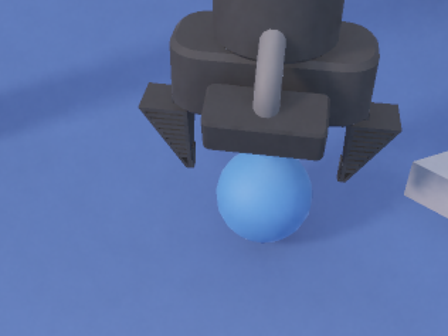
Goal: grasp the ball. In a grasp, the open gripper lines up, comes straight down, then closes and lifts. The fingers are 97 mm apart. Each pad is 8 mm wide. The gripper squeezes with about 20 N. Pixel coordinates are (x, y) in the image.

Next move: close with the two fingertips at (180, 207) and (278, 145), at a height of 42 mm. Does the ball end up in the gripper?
No
